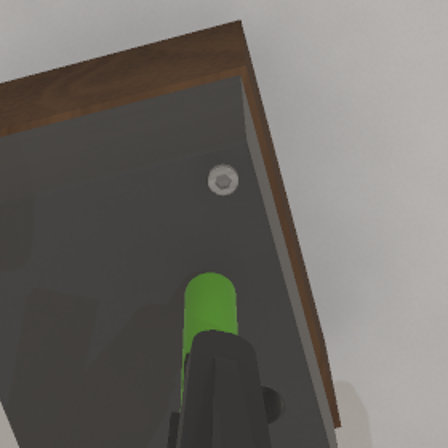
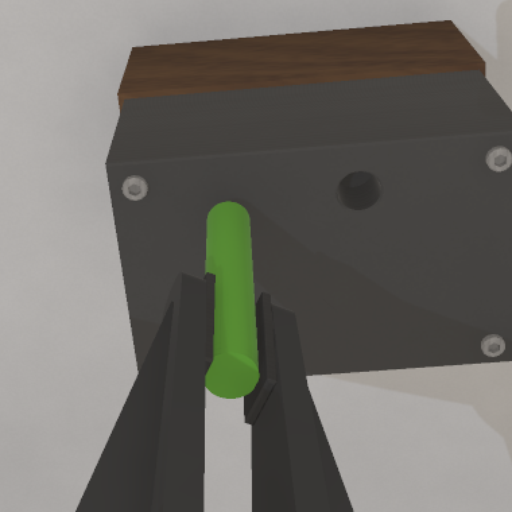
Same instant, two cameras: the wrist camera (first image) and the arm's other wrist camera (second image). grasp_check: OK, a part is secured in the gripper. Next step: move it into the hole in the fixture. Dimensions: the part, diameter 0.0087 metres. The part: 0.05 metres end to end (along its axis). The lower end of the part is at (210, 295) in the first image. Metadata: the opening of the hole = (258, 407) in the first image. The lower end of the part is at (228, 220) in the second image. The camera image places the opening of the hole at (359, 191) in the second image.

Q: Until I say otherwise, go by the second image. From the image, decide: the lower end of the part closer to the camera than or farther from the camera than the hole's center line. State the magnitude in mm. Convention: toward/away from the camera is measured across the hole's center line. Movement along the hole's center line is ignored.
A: 0.1 mm farther

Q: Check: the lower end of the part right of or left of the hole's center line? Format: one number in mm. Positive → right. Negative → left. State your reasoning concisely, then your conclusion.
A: Tip at (228, 220), hole at (359, 191)
Gap along the axis ≈ 4.4 mm
Pushed straight in, it lands at (228, 210)
Its miss has a component of 132.4 px left
Scale that way ≈ 4.84 px/mm
Offset = 132.4 / 4.84 = 27.4 mm
Answer: -27.4
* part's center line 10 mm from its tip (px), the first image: (210, 324)
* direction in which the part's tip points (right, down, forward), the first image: [0.00, -0.41, 0.91]
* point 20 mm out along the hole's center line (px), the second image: (373, 239)
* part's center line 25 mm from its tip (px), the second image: (229, 287)
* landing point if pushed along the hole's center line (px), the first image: (210, 283)

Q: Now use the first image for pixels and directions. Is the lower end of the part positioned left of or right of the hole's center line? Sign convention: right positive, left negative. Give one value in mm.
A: -7.7

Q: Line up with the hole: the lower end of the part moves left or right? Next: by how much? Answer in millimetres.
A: 7.7 mm right
